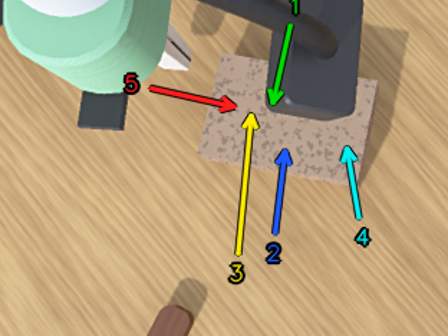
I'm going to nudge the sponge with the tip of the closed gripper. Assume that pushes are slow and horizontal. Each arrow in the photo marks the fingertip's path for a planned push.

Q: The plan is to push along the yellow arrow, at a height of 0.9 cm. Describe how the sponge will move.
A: It slides, and turns clockwise by about 30° (seen from above).

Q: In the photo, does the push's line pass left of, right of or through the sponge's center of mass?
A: Left of it

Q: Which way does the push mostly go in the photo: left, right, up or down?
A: up
